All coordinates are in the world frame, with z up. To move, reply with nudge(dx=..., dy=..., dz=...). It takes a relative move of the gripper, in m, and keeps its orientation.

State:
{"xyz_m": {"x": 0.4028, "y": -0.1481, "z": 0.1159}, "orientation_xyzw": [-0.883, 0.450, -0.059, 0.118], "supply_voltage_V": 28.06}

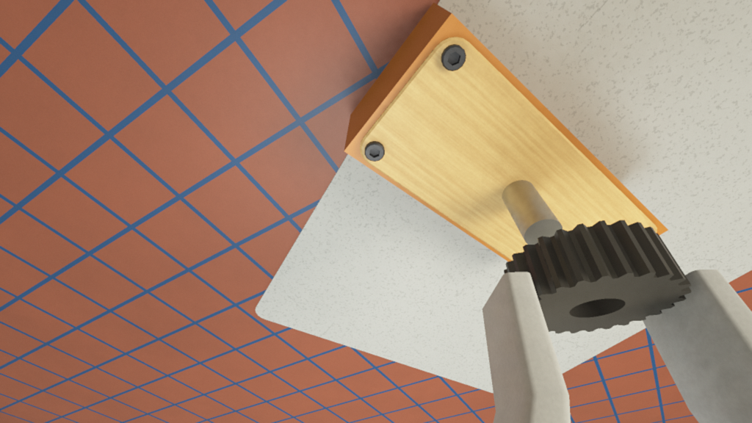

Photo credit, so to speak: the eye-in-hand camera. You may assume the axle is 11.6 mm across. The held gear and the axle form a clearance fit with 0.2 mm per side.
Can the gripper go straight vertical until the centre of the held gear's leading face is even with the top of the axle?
nudge(dx=0.0000, dy=0.0000, dz=-0.0166)
